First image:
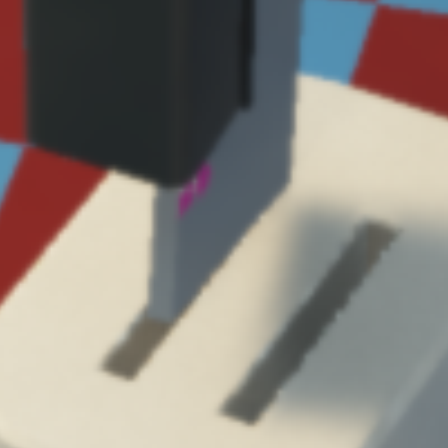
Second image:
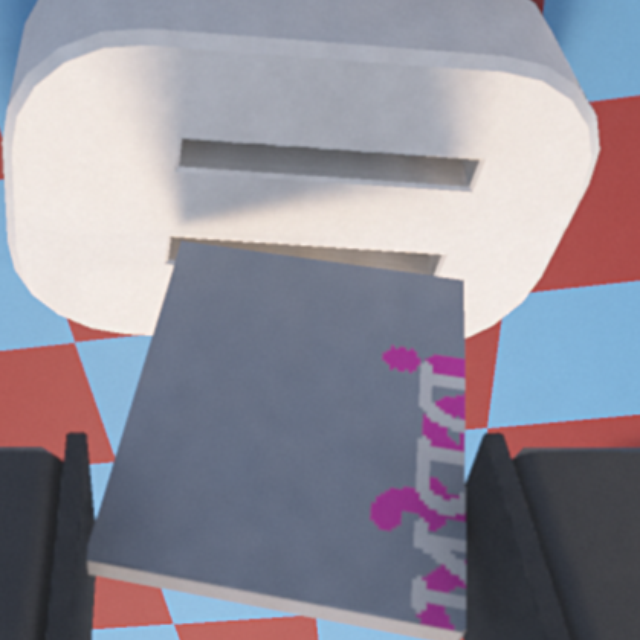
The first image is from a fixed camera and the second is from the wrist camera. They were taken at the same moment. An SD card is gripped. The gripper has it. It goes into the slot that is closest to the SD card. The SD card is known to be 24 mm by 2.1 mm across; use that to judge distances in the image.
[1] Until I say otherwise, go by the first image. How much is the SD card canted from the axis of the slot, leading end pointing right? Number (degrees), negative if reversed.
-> -5.2
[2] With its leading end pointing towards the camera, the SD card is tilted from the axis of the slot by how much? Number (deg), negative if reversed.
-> 10.4
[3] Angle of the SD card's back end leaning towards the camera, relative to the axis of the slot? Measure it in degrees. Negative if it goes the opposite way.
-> -10.4
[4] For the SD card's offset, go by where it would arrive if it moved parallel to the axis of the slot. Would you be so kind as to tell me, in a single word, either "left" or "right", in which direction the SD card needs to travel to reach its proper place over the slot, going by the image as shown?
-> left
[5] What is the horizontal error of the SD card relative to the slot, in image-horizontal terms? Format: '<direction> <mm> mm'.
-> right 2.3 mm
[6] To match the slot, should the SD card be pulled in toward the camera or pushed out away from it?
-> Pushed out
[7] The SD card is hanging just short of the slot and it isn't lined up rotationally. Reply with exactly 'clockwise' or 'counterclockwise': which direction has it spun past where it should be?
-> counterclockwise
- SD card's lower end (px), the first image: [220, 249]
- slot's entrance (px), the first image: [192, 276]
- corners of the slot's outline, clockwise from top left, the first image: [249, 178], [280, 188], [132, 379], [100, 367]
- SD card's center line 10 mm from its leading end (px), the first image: [227, 137]
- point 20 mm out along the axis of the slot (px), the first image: [183, 78]
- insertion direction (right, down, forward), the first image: [0.06, 0.88, 0.47]
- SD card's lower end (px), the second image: [318, 267]
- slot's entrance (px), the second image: [304, 259]
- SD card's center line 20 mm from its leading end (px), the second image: [290, 452]
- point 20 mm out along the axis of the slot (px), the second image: [329, 435]
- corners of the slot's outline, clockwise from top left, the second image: [170, 238], [443, 256], [434, 279], [167, 262]
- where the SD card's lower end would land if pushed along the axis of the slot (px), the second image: [313, 236]
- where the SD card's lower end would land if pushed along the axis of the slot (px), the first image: [222, 289]
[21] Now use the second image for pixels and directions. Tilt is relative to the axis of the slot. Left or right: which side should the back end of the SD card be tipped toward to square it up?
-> Right
